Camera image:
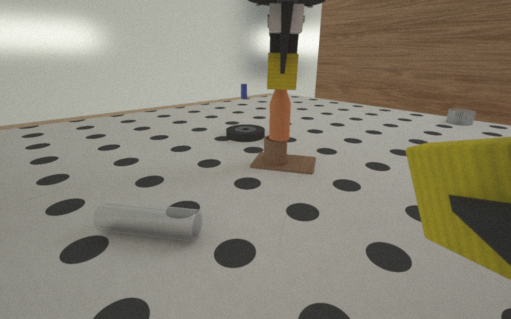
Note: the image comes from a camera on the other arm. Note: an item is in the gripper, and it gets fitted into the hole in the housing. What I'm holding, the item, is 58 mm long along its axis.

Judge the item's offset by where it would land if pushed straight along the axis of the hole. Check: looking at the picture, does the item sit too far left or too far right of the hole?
Too far right
